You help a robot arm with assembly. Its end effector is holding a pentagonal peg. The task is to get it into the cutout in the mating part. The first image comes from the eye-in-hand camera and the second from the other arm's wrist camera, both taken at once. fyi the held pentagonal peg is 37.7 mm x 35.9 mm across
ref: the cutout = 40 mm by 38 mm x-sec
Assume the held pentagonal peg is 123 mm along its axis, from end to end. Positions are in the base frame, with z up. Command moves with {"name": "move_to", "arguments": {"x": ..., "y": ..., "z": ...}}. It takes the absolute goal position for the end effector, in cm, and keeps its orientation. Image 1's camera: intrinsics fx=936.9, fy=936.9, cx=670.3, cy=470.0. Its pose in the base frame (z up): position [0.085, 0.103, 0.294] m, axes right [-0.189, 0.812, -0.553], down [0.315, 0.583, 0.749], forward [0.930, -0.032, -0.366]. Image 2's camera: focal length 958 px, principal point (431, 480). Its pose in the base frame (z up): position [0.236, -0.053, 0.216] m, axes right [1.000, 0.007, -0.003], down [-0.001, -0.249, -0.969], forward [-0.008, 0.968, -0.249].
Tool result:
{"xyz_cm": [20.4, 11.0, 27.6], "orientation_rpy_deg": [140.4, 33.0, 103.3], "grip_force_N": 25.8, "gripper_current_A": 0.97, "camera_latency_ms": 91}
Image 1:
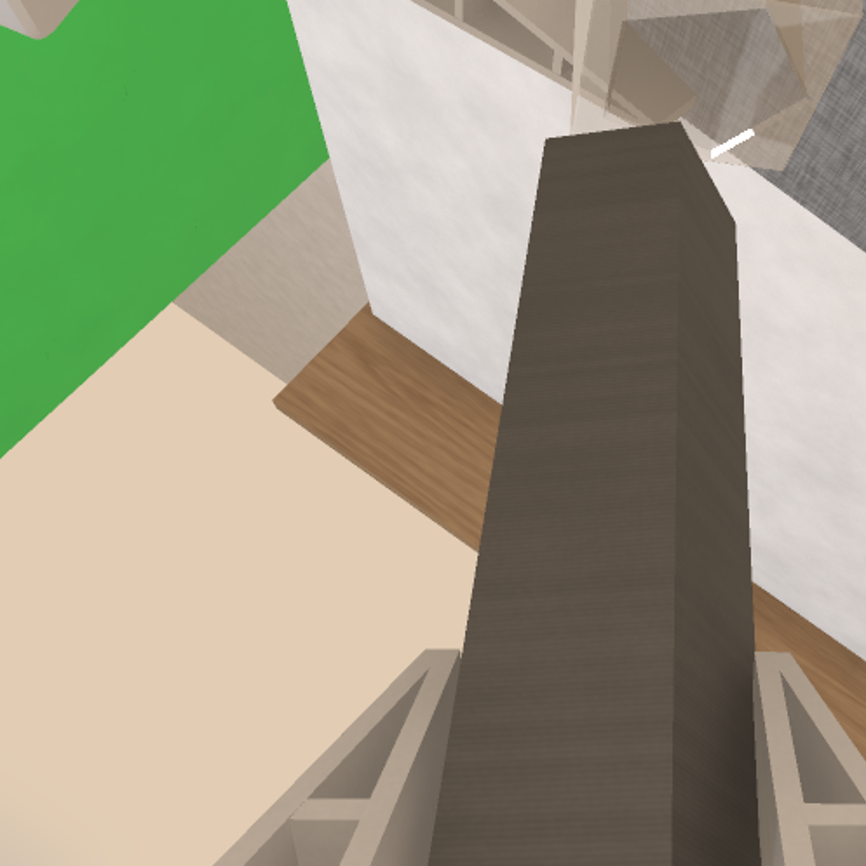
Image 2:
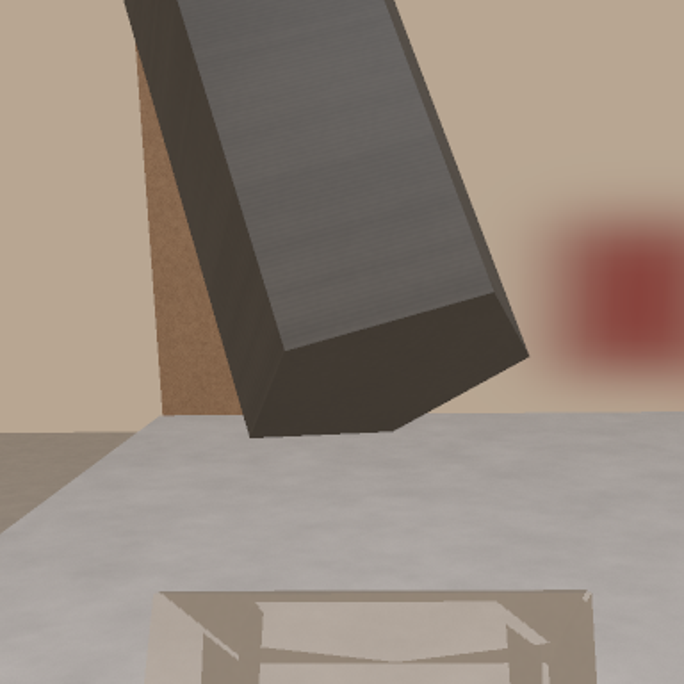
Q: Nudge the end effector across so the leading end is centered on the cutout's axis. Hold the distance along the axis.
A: {"name": "move_to", "arguments": {"x": 20.3, "y": 12.2, "z": 26.8}}
